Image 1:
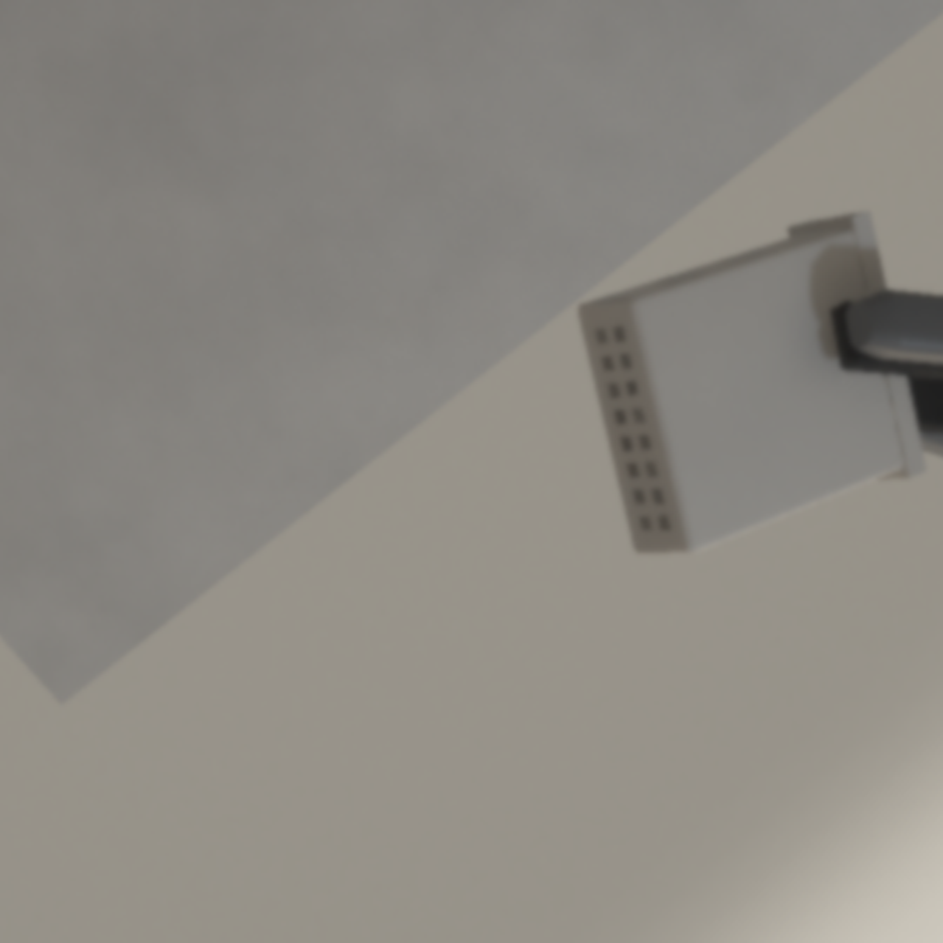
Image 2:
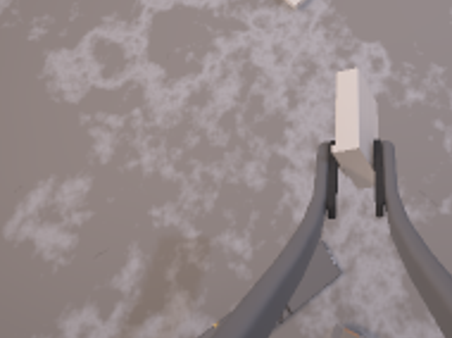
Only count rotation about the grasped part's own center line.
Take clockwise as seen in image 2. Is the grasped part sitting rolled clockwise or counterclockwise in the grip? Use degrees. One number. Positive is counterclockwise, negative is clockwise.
17
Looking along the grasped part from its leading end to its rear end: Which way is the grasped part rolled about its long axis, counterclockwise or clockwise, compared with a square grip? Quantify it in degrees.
clockwise, 17°
